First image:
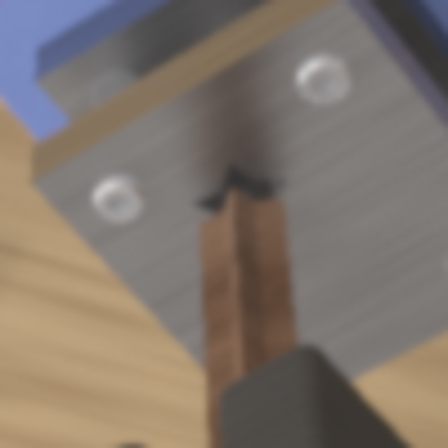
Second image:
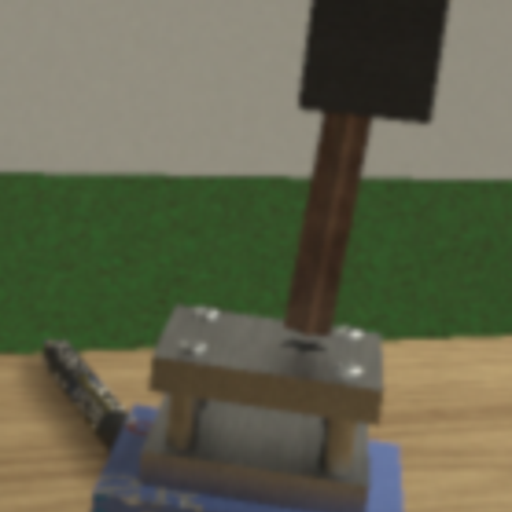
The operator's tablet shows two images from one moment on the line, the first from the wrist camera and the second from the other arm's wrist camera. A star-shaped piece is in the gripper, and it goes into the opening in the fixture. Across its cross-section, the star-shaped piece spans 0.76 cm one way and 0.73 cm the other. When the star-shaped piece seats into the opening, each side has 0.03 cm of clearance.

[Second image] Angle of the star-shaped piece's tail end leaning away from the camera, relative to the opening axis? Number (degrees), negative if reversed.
-1.4

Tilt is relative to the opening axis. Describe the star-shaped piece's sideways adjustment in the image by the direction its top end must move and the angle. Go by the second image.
Left, 2.9°

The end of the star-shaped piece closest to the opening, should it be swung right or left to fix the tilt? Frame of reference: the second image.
It should be swung right.
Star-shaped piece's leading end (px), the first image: [245, 220]
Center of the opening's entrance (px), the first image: [244, 203]
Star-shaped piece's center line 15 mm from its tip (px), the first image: [252, 323]
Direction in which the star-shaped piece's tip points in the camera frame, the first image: [0.01, -0.55, 0.83]
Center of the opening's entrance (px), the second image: [303, 345]
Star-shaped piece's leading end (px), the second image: [306, 331]
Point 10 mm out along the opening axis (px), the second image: [311, 286]
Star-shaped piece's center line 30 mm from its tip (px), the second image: [340, 154]
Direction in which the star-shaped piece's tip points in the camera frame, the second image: [-0.14, 0.96, 0.26]
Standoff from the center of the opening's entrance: 2 mm
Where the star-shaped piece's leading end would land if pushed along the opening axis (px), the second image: [304, 345]
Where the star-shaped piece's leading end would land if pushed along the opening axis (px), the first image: [244, 203]

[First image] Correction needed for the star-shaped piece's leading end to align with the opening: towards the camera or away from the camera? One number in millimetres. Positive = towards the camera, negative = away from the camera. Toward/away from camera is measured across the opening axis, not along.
0
